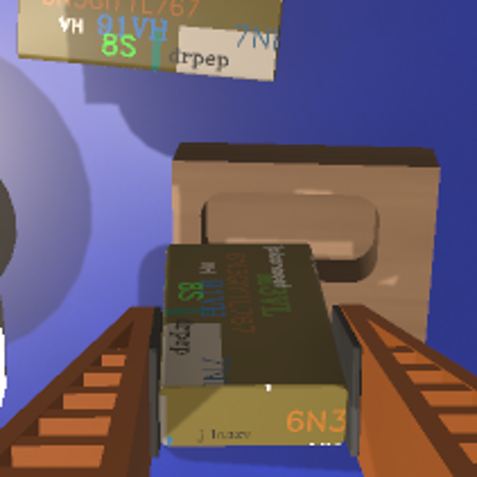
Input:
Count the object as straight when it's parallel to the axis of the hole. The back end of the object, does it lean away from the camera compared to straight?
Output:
Yes
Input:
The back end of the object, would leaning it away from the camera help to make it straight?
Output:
No
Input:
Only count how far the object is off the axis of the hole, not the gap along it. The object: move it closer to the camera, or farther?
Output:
Closer
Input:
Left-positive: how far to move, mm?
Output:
-8.1 mm
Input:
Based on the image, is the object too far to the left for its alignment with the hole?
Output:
Yes
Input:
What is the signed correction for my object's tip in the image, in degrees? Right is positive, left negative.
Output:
6.7°
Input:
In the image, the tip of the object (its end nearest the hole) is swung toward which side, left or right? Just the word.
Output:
left
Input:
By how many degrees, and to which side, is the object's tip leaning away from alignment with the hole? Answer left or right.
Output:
6.7 degrees, left
